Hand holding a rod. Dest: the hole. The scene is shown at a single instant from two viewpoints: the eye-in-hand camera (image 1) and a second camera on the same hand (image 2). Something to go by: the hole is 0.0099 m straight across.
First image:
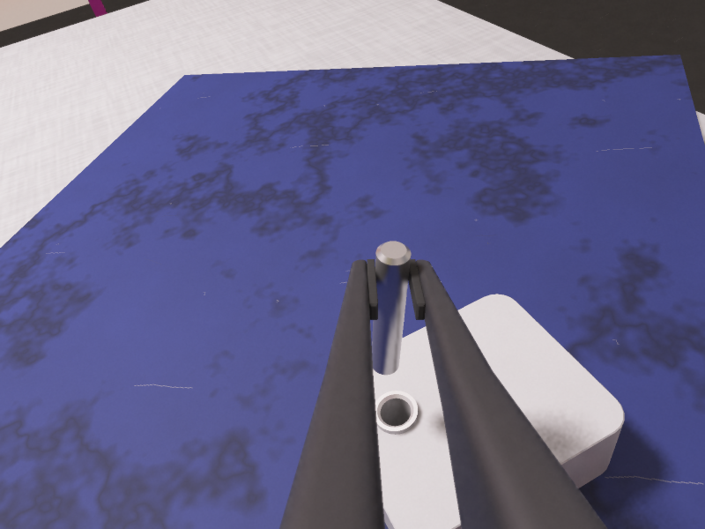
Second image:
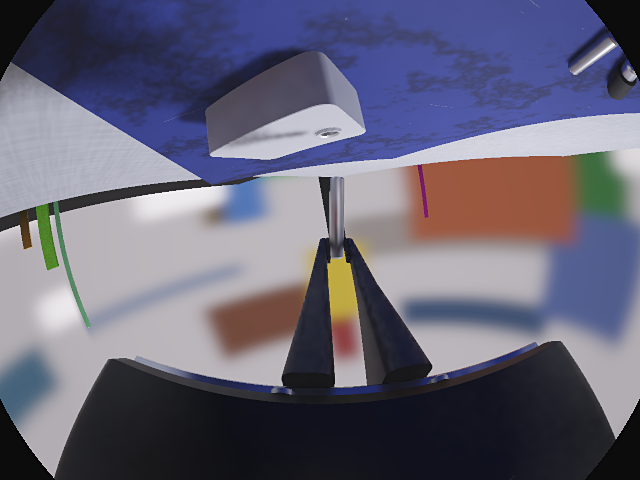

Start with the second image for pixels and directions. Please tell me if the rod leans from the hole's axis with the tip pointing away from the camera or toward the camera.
away
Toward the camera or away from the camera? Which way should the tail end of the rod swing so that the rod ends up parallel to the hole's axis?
away
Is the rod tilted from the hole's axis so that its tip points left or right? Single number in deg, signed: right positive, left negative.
+10
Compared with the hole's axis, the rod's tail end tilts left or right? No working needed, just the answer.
left
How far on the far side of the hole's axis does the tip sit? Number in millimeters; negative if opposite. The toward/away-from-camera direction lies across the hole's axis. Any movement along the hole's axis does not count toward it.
0
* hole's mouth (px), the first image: [395, 410]
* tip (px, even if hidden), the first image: [385, 365]
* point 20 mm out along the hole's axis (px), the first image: [387, 374]
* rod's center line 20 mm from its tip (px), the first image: [388, 321]
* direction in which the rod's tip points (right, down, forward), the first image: [0.00, 0.71, 0.70]
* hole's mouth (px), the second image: [329, 134]
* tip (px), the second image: [337, 177]
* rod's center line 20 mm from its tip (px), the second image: [336, 213]
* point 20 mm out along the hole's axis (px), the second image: [335, 168]
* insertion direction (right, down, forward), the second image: [-0.17, -0.97, -0.19]
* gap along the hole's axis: 25 mm
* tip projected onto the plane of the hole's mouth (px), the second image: [329, 134]
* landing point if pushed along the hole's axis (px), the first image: [395, 410]
